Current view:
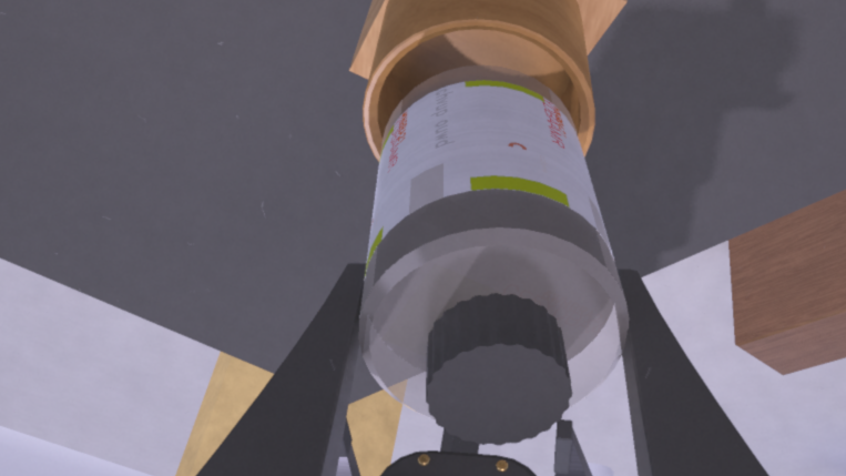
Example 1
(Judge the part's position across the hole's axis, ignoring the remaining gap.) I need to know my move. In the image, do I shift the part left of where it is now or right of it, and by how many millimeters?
Left of it, 1 mm
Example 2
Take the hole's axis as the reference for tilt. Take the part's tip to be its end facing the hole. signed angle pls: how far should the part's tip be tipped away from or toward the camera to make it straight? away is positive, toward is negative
-8°
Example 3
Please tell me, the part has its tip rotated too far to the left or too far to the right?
Too far to the left.
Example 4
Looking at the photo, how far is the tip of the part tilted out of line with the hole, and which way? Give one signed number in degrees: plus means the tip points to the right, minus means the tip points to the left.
-3°
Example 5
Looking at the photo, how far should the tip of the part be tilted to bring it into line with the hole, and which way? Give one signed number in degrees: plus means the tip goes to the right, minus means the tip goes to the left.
3°
